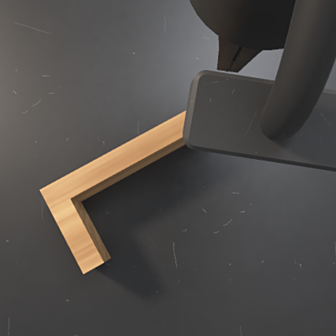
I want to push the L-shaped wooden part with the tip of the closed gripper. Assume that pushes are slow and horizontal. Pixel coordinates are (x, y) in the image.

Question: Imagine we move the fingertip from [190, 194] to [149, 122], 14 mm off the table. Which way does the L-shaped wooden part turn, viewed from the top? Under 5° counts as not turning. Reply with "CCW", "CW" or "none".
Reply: CCW
